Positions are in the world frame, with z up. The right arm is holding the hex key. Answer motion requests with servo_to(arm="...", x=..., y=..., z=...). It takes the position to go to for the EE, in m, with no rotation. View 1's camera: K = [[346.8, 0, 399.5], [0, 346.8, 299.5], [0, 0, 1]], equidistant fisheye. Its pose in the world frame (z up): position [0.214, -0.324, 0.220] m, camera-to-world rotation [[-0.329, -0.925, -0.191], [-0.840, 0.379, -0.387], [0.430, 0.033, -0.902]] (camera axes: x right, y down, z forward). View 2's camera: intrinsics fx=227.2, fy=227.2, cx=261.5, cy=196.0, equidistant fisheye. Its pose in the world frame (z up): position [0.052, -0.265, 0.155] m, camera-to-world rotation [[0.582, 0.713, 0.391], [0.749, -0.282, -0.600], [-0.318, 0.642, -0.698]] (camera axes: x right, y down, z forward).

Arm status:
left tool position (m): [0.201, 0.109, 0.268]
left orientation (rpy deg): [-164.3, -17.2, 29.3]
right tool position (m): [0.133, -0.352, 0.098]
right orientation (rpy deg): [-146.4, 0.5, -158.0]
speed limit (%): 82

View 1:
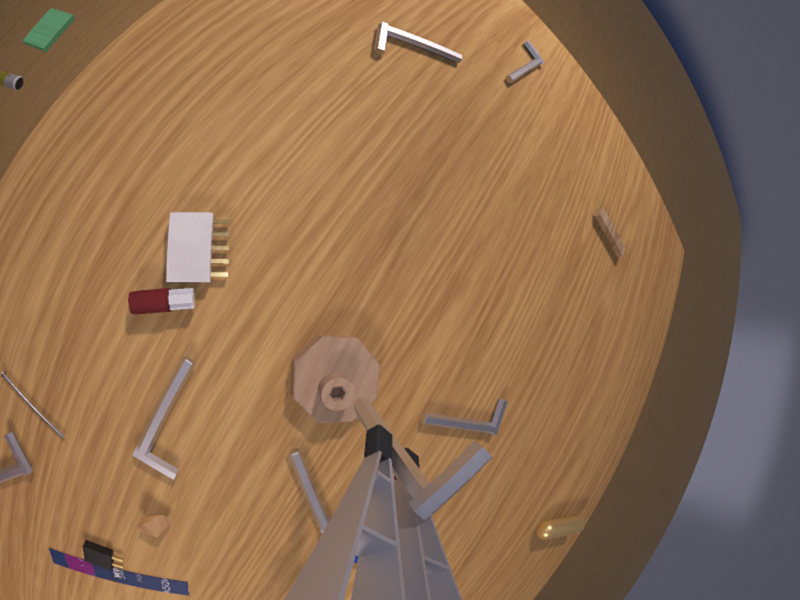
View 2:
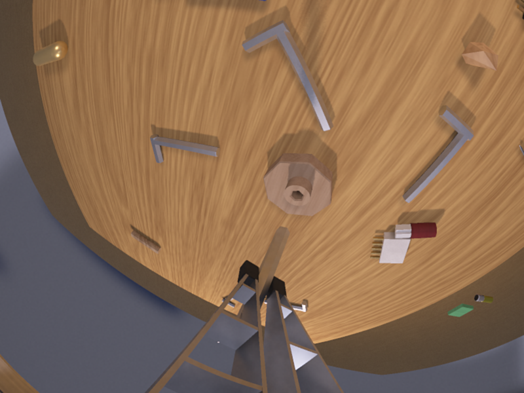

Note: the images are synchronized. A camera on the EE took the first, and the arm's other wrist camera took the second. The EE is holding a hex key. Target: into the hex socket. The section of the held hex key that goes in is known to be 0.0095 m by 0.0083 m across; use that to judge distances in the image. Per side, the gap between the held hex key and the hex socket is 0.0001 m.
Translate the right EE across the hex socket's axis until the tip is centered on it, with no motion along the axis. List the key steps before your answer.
Now at [0.133, -0.352, 0.098]
Move by [-0.003, 0.004, 0.000]
x: 0.133 - 0.003 = 0.130
y: -0.352 + 0.004 = -0.348
z: 0.098 + 0.000 = 0.098
Answer: servo_to(arm="right", x=0.130, y=-0.348, z=0.098)
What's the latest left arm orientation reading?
[-164.3, -17.2, 29.3]
